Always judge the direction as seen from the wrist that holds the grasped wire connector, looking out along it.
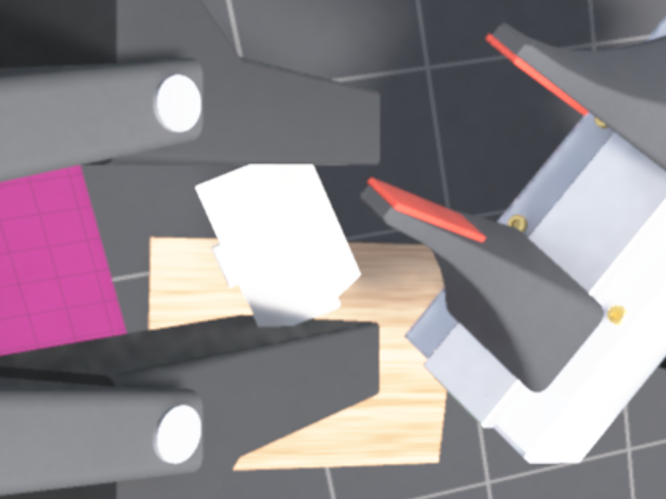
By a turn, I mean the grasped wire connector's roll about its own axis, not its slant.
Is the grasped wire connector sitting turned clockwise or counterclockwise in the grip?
Counterclockwise
